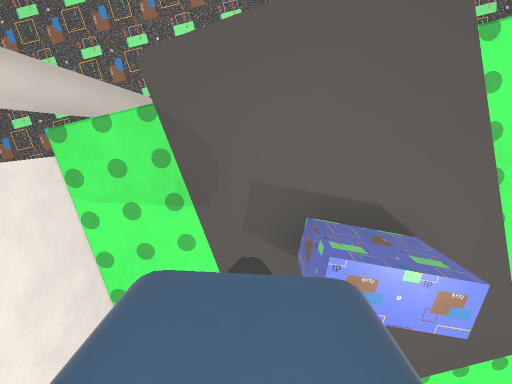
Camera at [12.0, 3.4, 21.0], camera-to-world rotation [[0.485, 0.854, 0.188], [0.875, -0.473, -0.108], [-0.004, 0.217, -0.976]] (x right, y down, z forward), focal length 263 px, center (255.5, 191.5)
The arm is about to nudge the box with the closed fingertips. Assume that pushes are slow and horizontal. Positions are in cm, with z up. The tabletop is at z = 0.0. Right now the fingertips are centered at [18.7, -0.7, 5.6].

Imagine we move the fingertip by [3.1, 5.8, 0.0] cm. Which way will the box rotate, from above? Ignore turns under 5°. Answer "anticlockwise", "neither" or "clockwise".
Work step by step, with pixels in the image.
The push goes from [250, 260] to [353, 259].
In the image, it goes mostly right.
The center of mass is at [374, 268]. Projected to the push's height, it's at [387, 284].
The push's line passes above the center of mass.
Pushing right, above the center of mass, turns it clockwise.
Answer: clockwise

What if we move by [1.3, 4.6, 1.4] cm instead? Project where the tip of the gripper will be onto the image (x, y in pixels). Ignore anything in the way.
[330, 253]

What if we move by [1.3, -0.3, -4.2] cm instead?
[256, 249]

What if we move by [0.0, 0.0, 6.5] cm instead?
[246, 336]

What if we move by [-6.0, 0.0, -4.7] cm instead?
[213, 167]

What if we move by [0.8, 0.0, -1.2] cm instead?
[256, 261]

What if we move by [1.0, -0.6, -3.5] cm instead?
[250, 253]

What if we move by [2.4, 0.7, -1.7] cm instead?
[276, 272]

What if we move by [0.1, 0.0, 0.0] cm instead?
[251, 261]
